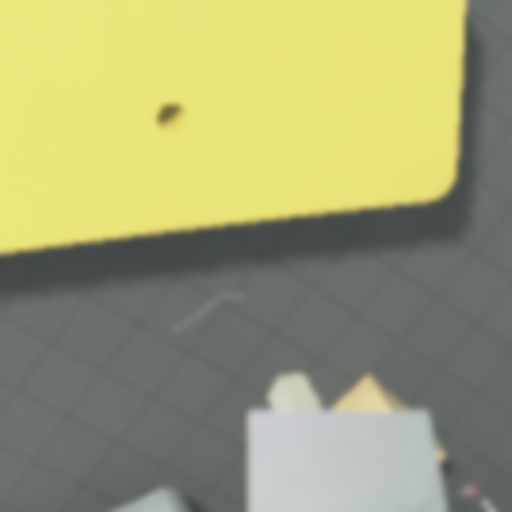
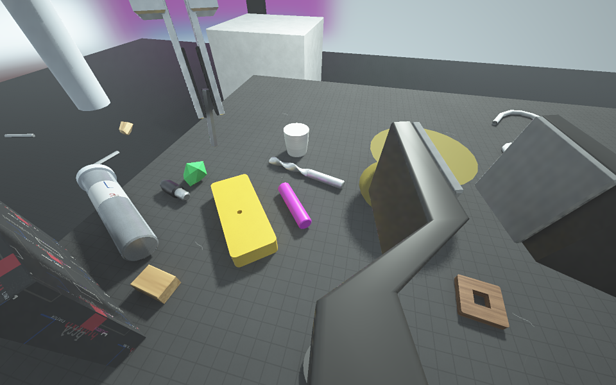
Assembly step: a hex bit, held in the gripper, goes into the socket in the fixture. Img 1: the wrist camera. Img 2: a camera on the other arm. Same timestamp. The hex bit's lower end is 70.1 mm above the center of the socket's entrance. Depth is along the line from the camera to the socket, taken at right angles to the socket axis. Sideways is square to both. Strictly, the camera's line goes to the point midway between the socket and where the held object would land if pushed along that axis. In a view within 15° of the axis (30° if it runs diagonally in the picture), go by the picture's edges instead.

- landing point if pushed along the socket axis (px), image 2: [236, 211]
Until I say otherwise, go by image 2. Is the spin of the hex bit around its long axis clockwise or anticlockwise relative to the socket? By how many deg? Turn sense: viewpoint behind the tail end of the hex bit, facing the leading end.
Can't tell exactly from this view: somewhere between 13.0 deg clockwise and 16.0 deg anticlockwise. I'd look again from closer, or from another side.
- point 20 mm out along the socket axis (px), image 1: [201, 171]
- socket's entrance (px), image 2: [239, 211]
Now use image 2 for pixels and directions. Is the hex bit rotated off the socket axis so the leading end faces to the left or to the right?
left
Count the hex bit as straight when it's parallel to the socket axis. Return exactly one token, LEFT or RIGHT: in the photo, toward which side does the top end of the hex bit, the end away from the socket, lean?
RIGHT
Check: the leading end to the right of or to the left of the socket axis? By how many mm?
left, 2.6 mm
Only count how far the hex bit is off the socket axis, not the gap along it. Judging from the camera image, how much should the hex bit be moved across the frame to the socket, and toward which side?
2.6 mm toward the right
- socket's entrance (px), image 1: [171, 117]
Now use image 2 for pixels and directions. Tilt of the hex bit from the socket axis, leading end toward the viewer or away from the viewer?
toward
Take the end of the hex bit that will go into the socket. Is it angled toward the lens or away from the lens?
Toward the lens
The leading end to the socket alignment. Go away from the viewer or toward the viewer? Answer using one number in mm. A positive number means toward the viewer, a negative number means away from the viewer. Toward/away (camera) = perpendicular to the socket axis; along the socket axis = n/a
1.8
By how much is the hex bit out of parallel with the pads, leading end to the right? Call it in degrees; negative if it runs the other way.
-8.4
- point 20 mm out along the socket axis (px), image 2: [234, 196]
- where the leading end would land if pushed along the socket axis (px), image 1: [159, 135]
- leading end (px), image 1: [291, 393]
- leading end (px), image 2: [214, 145]
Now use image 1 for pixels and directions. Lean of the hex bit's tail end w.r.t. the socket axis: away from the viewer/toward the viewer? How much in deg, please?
Can't tell exactly from this view: probably between 32.0 deg toward and 13.0 deg away. A closer look or another angle would help.
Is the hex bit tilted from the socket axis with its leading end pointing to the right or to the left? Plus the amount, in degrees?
Hard to tell from this view: somewhere between 6.0 deg left and 36.0 deg right. I'd look again from closer, or from another side.
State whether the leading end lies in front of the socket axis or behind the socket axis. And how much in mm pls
behind, 1.6 mm
